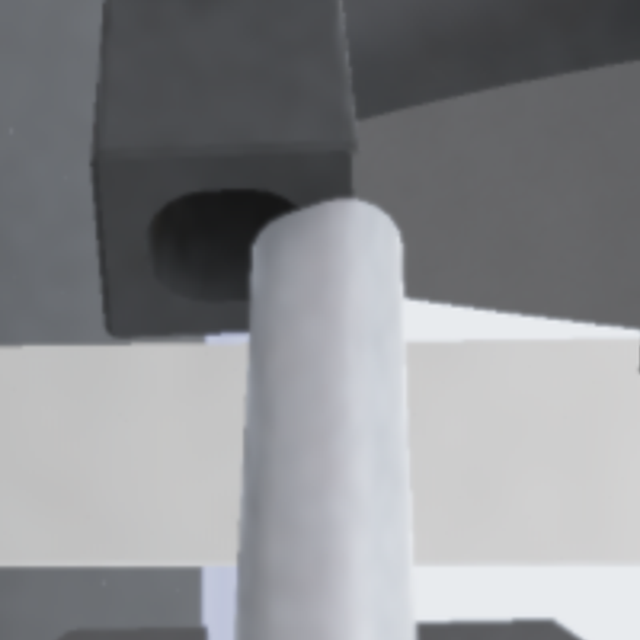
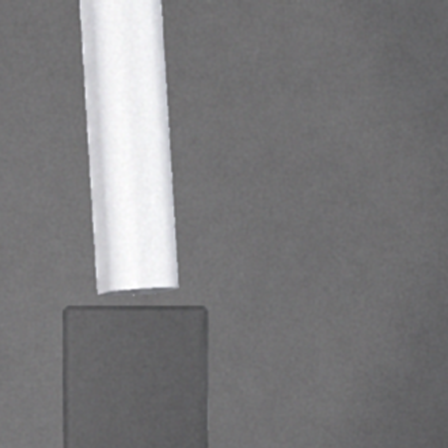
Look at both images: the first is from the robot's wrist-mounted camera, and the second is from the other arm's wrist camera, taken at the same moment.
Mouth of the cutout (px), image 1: [229, 246]
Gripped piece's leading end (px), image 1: [326, 251]
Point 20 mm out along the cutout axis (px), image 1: [234, 490]
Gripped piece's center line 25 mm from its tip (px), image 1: [324, 601]
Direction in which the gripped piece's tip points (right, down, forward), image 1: [0.01, -0.61, 0.79]
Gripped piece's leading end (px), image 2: [137, 291]
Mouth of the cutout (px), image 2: [135, 306]
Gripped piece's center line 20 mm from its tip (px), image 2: [122, 42]
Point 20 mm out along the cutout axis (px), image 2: [135, 68]
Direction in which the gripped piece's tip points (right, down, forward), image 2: [0.06, 1.00, 0.00]
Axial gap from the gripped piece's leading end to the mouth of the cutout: 1 mm
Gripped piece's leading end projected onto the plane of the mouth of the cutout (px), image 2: [137, 305]
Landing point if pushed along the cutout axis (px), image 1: [325, 240]
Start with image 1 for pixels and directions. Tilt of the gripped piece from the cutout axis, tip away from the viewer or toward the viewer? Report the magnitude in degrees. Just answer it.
Toward, 3°
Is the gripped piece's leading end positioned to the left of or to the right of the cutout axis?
Right
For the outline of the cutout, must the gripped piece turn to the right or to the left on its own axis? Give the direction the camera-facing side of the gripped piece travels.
Right
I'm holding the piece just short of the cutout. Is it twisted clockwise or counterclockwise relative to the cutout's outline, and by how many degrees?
Counterclockwise, 21 degrees.
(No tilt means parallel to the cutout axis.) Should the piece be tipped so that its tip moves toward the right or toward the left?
Its tip should move toward the left.
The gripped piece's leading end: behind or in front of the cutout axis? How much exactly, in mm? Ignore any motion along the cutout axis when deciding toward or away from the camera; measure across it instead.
0 mm
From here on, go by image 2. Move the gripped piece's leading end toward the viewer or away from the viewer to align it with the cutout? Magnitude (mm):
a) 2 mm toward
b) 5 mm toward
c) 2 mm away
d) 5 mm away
d
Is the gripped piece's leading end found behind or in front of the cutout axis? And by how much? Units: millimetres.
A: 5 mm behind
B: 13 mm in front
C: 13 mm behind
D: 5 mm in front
D
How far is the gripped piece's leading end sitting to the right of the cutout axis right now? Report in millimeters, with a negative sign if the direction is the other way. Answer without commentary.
0
